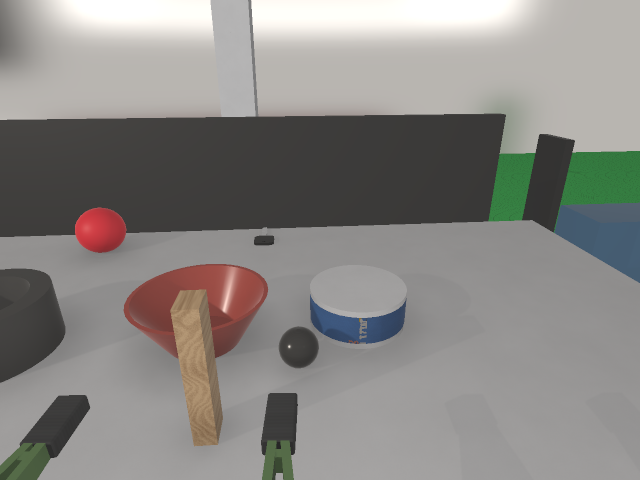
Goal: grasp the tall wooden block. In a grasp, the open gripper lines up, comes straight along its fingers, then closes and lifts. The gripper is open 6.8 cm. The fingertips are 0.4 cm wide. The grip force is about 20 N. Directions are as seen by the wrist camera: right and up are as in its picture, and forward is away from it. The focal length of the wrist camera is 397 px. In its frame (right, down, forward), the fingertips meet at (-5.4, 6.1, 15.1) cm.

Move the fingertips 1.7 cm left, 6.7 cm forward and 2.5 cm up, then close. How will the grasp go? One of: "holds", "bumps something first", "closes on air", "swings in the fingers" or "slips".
holds
